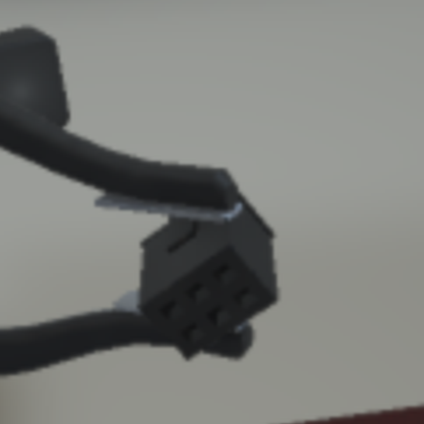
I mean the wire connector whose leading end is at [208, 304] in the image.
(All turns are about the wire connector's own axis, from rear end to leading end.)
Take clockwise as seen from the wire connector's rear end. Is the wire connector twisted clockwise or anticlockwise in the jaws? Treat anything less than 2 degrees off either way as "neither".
Clockwise
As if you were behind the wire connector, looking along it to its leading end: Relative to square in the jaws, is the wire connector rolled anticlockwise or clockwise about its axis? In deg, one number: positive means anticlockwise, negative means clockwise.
-31.6
